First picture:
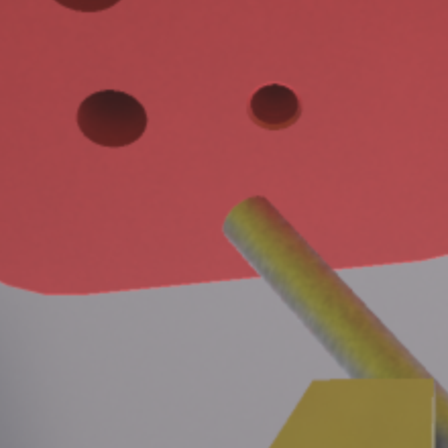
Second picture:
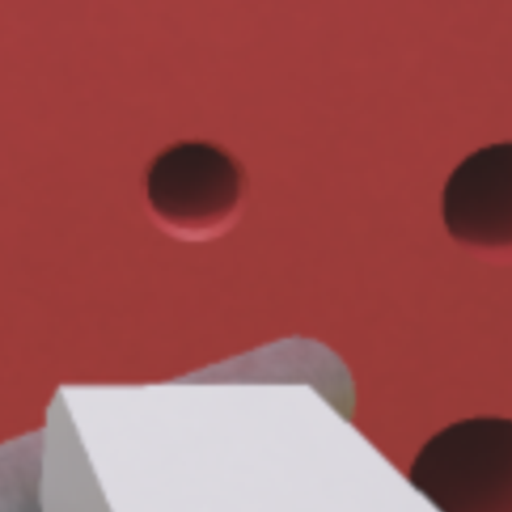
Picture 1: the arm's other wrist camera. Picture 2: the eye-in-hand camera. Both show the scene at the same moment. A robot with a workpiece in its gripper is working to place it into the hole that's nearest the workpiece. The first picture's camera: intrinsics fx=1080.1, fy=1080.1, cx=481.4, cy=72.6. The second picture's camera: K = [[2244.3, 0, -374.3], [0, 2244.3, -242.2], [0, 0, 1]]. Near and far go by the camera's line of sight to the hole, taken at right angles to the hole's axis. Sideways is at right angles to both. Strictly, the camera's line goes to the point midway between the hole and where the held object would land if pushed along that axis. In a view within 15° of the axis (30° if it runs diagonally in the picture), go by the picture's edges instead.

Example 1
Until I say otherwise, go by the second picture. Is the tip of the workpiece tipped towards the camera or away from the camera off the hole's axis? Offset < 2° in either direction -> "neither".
Away
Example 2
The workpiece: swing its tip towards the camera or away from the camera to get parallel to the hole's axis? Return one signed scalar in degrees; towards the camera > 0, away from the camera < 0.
24
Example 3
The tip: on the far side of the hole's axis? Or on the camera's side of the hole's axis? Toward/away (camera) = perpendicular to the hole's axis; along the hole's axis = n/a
Far side
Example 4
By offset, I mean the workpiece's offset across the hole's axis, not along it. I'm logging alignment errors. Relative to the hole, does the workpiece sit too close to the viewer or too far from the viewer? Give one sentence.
It sits too far from the viewer.
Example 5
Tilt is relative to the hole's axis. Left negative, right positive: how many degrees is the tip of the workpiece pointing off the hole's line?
25°
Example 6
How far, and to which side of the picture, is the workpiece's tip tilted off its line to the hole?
25° to the right
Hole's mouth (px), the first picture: [274, 106]
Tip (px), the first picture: [246, 217]
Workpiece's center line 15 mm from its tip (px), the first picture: [352, 334]
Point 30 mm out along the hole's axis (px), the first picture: [274, 304]
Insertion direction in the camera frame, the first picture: [-0.17, -0.49, 0.86]
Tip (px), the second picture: [303, 390]
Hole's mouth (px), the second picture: [194, 190]
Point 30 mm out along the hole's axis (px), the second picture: [290, 468]
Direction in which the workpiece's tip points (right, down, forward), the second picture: [0.63, 0.05, 0.78]
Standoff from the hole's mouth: 20.2 mm
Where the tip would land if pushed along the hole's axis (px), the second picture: [236, 215]
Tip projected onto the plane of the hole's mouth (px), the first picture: [251, 97]
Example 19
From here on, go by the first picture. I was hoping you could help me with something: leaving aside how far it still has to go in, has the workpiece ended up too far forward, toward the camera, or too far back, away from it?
forward
